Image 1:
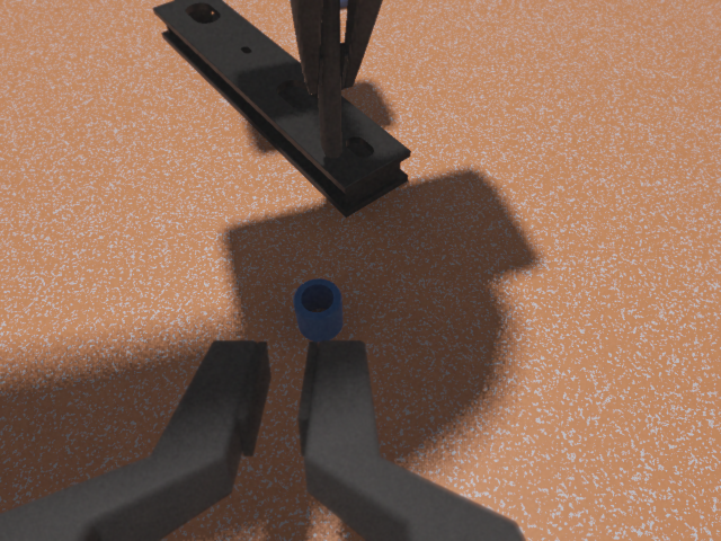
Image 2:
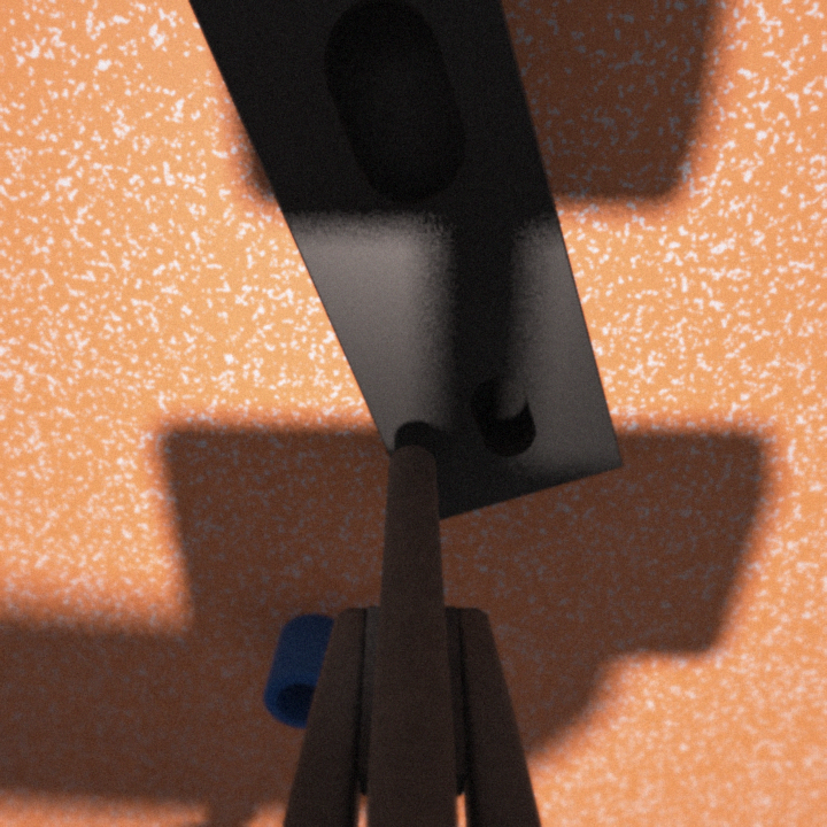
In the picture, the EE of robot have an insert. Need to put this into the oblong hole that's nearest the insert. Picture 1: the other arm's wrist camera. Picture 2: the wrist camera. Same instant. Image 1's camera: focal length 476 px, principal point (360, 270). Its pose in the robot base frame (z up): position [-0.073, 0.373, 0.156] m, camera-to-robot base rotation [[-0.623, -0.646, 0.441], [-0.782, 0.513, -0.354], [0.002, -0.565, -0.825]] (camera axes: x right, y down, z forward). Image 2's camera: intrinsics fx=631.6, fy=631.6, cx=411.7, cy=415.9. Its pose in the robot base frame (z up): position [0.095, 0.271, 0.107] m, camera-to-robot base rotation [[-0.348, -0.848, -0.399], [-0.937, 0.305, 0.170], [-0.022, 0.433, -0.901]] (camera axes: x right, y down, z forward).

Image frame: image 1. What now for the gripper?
Roll the insert 20° counterclockwise, as seen from its rear end. Shift the insert 12 mm right and 10 mm farther from the camera. Then push it straight in.
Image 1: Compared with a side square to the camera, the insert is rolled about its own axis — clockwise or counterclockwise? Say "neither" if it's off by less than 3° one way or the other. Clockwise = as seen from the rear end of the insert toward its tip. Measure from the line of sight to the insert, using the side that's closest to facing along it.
Counterclockwise
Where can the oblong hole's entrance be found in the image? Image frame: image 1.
(359, 146)
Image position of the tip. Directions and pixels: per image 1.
(331, 149)
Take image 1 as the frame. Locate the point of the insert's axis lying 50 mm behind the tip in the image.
(326, 25)
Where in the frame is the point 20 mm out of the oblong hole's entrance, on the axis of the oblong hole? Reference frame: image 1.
(359, 107)
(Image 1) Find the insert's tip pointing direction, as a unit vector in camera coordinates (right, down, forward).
[-0.02, 0.57, 0.82]
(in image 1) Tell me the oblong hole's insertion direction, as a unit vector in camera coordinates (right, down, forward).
[0.00, 0.57, 0.82]
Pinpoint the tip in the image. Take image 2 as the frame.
(412, 479)
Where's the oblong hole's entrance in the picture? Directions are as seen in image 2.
(503, 418)
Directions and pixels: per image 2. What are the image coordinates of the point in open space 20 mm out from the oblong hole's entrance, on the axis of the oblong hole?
(520, 486)
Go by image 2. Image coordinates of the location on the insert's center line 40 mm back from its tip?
(412, 705)
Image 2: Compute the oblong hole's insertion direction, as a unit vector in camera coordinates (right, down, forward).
[0.02, -0.43, 0.90]
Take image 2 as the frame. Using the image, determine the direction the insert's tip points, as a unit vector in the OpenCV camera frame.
[0.00, -0.44, 0.90]
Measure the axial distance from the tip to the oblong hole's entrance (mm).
8 mm
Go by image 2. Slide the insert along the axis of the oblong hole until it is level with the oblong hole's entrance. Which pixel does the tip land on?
(413, 453)
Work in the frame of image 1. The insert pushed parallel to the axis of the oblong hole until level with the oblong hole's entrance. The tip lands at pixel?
(332, 164)
